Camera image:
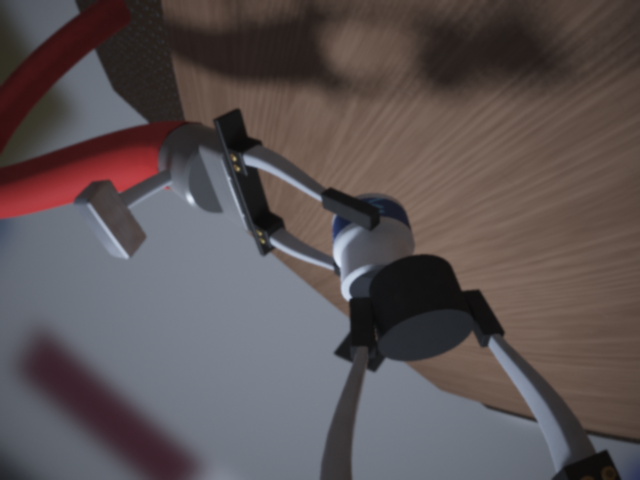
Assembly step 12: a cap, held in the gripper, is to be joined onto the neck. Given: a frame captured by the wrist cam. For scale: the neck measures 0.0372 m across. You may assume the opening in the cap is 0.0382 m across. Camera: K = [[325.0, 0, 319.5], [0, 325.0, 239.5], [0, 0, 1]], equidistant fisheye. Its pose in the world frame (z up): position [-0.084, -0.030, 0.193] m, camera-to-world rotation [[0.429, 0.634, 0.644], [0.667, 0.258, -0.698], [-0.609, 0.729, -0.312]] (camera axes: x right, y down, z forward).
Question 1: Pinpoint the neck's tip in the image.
[380, 288]

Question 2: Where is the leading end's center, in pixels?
[411, 284]

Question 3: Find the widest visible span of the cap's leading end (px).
87 px

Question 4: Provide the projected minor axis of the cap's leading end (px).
52 px

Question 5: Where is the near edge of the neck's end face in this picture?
[374, 265]

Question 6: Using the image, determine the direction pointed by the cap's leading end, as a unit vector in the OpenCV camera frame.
[-0.05, -0.67, 0.74]

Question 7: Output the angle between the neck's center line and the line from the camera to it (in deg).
55°

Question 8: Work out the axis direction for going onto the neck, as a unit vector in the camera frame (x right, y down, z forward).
[0.00, -0.71, 0.70]

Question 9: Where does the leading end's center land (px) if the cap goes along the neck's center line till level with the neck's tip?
[411, 282]

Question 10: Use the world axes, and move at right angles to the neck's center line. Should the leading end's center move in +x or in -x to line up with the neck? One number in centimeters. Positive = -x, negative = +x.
0.22

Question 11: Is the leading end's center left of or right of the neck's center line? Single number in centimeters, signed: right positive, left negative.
1.54

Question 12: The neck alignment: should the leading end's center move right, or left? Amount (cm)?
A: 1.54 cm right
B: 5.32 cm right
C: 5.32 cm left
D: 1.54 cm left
D

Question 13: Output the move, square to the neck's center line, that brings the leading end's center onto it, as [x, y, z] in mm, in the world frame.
[-2.2, -11.3, 10.3]

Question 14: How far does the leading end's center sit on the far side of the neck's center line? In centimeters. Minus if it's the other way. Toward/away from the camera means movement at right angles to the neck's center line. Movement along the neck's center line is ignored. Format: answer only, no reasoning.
-0.03

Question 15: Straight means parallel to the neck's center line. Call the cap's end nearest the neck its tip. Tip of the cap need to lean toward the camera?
Yes

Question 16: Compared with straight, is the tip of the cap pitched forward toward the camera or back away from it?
The tip is pitched back away from the camera.

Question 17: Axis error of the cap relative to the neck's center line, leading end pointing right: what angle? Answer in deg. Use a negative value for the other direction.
-3

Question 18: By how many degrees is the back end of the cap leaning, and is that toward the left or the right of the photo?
3°, toward the right.

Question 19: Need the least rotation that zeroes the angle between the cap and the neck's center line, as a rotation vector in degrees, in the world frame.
[4, 1, -1]
